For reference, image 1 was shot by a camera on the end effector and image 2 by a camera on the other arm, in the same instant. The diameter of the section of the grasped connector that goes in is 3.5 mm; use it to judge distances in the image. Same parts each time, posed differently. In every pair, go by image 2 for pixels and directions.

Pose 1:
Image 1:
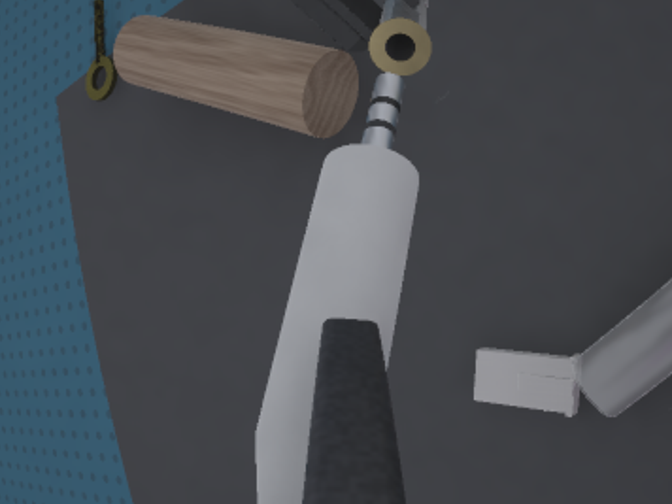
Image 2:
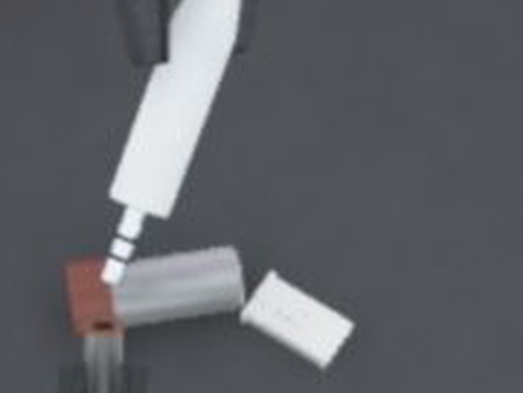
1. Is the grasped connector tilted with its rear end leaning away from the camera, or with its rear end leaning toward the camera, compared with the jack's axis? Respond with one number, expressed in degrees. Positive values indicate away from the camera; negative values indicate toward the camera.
12.3
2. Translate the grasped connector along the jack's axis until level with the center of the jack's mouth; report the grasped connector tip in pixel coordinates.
[110, 325]

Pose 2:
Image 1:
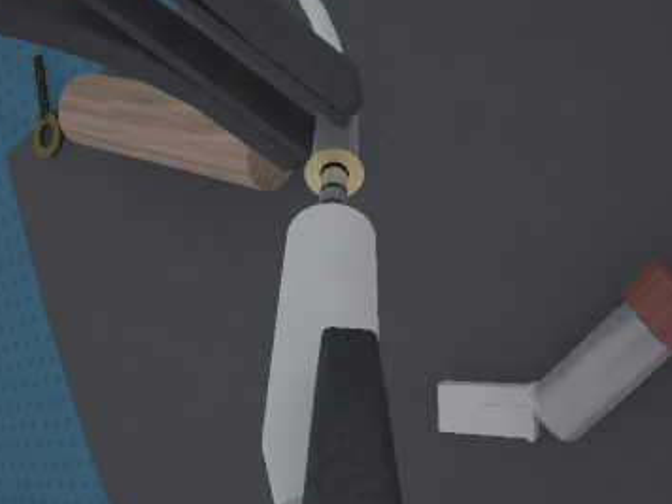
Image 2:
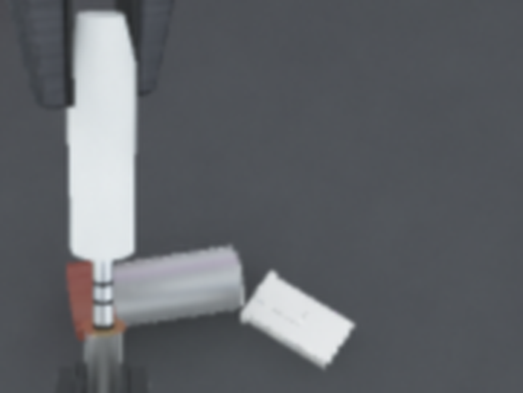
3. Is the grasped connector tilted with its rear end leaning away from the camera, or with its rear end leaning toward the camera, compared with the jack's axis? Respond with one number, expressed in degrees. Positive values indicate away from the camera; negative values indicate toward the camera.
0.0
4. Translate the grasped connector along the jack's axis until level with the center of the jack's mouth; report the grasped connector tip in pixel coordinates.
[103, 326]

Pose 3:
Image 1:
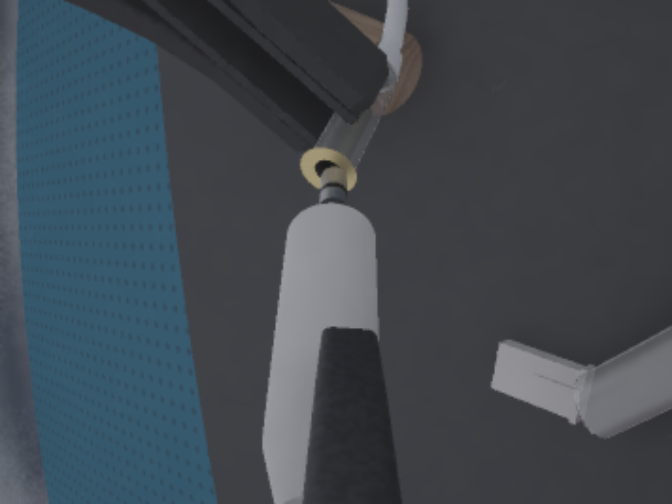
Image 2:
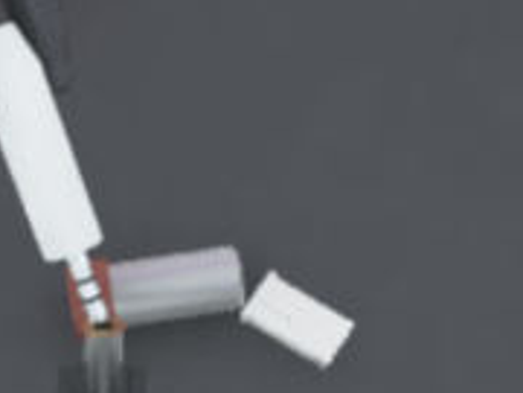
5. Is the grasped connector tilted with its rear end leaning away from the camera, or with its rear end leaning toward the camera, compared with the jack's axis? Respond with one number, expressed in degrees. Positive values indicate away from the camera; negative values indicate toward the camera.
7.8
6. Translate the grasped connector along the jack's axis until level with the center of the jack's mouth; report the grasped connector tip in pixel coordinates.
[100, 324]

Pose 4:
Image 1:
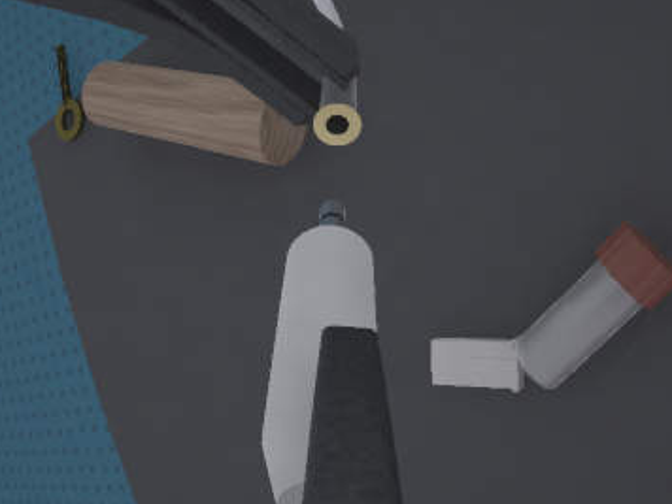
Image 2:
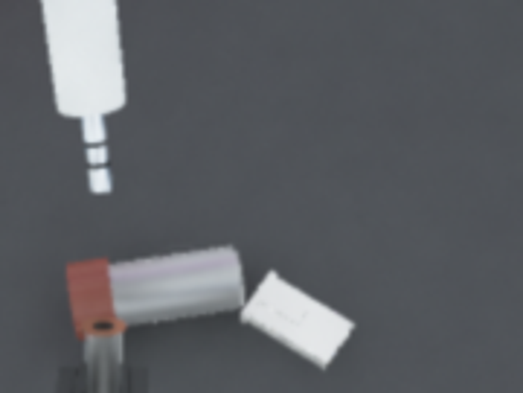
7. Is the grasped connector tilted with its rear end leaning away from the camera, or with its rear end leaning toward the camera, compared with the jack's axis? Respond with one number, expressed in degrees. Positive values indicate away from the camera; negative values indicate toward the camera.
-4.2
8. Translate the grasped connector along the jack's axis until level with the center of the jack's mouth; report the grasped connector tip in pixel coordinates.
[103, 326]

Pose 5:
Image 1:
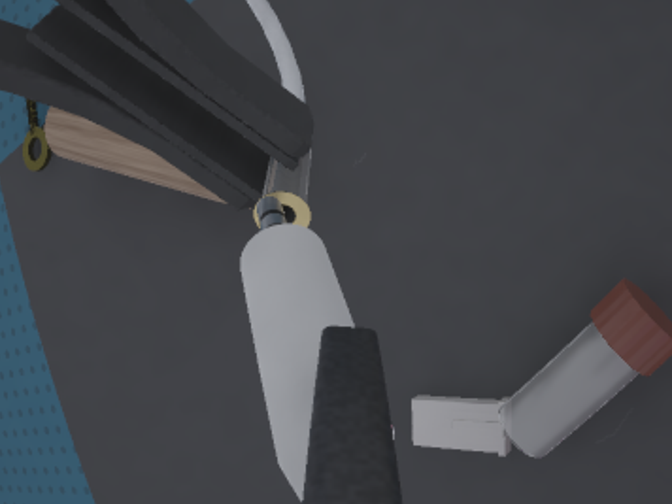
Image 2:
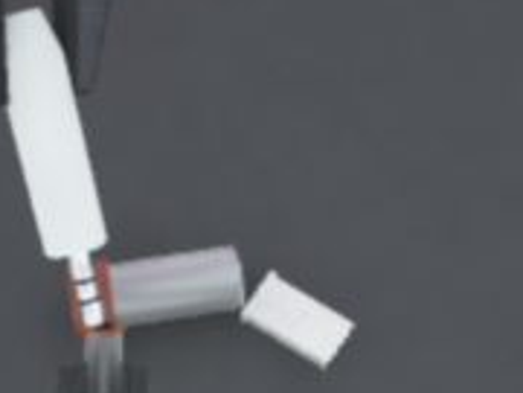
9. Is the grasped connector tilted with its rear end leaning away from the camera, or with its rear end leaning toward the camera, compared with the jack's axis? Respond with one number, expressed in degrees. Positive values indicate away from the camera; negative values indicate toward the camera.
7.3
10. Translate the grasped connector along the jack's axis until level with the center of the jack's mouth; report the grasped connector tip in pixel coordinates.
[95, 334]

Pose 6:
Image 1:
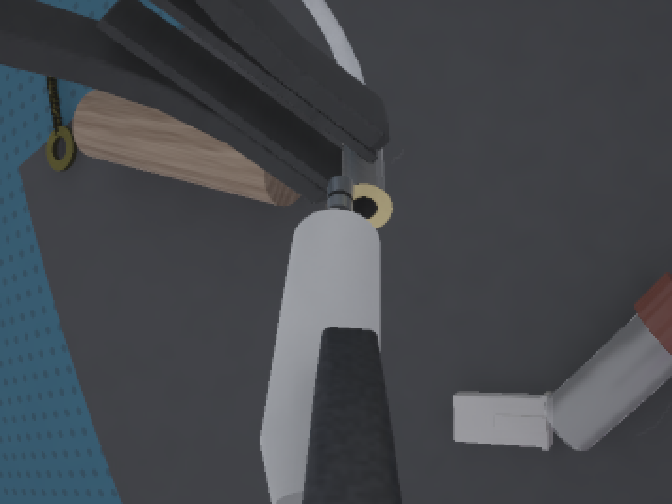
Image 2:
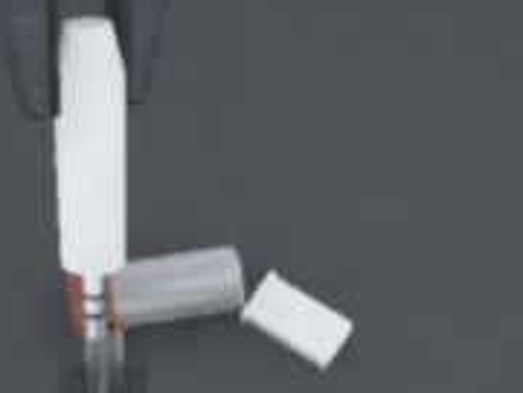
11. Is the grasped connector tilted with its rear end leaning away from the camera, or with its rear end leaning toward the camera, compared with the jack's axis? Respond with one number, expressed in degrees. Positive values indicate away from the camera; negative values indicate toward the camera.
-2.3
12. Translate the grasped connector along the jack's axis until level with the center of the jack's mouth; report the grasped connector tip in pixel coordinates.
[95, 339]
